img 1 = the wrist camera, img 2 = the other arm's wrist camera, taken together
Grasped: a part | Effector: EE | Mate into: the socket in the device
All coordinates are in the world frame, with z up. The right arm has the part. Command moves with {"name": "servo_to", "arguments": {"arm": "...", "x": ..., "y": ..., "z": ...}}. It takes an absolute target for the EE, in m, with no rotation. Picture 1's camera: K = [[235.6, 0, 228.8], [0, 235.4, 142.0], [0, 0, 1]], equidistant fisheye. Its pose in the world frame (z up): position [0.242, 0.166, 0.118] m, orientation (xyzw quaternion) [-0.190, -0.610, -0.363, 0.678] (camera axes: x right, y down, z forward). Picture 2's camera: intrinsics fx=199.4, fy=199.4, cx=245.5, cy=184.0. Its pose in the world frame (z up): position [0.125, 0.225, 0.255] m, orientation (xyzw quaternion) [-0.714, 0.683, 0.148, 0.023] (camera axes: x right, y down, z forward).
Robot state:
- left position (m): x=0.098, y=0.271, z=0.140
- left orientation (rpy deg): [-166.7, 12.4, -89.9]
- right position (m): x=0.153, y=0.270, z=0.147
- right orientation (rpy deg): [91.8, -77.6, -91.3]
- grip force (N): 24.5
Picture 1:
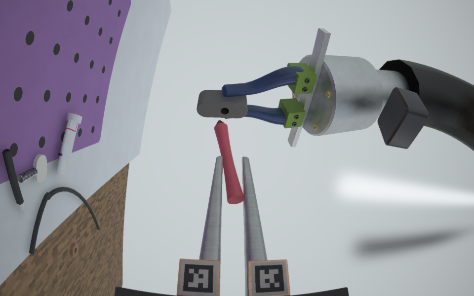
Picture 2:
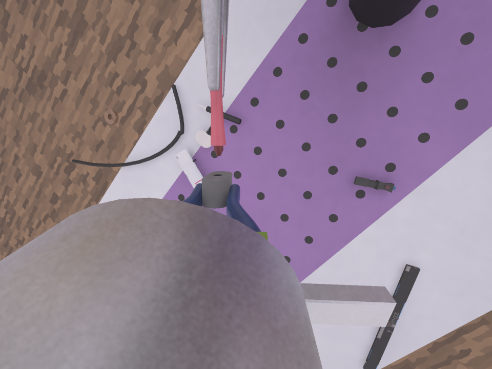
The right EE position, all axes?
x=0.153, y=0.270, z=0.147
